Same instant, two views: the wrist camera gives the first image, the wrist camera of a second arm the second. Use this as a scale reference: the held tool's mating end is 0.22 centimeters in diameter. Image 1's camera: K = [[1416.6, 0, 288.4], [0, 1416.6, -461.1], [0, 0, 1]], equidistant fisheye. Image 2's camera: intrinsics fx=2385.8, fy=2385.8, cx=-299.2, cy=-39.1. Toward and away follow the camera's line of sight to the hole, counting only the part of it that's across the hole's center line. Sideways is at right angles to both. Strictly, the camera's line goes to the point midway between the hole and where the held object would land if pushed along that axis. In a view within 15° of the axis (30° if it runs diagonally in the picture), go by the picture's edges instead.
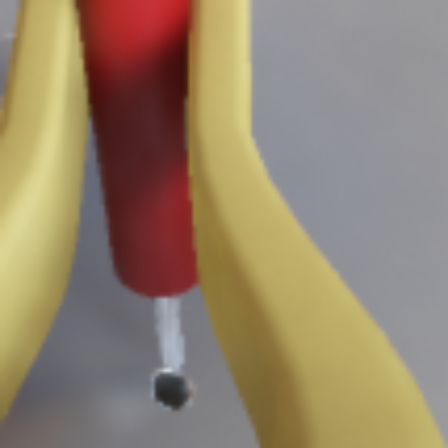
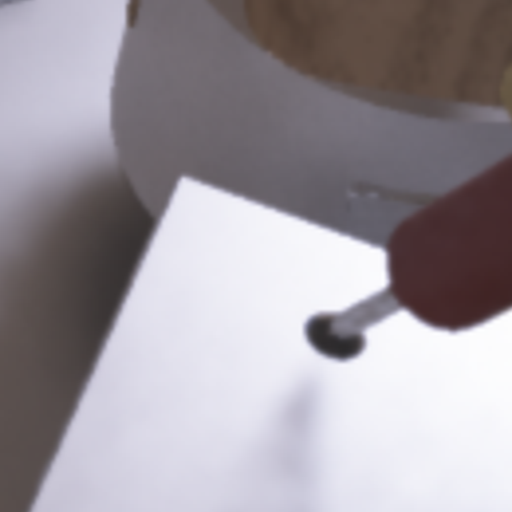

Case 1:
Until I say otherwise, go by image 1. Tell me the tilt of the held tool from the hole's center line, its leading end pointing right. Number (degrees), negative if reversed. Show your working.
Leading end at (174, 373)
50 mm back along its center line: (136, 33)
If it were straight, that would be at (422, 107)
The difference has a component of 258.1 px left
At about 12.67 px/mm, that's 258.1 / 12.67 = 20.4 mm
Its tail end leans asin(20.4 / 50) = 24° that way, so its leading end points right
So: 24
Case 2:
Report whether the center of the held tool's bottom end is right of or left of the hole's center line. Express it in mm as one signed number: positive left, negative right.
0.9
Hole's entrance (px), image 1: (172, 388)
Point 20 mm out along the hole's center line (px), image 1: (256, 303)
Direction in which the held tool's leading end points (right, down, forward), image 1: [0.01, 0.91, 0.40]
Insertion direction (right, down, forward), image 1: [-0.44, 0.79, 0.42]
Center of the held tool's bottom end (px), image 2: (331, 332)
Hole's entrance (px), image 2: (335, 336)
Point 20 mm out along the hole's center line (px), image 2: (400, 161)
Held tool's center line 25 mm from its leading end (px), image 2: (476, 254)
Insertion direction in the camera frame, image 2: [-0.05, 0.73, 0.68]
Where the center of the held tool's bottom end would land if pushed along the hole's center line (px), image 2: (327, 343)
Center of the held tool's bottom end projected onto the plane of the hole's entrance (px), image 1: (169, 379)
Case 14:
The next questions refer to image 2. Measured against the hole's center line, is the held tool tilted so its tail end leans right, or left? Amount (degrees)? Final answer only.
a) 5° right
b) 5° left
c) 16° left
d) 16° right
d
